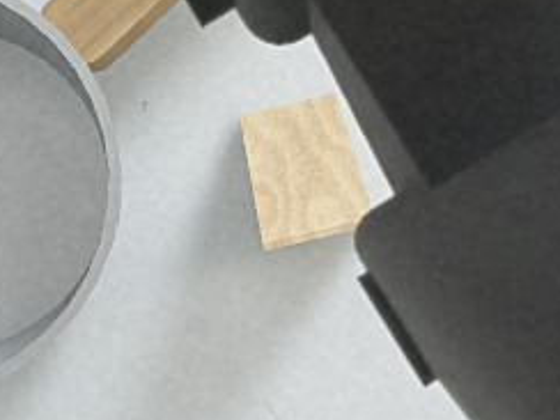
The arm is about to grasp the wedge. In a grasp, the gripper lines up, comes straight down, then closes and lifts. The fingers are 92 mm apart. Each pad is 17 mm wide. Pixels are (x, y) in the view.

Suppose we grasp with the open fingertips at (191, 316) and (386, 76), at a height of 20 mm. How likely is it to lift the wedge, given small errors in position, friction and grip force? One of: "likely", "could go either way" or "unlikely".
could go either way
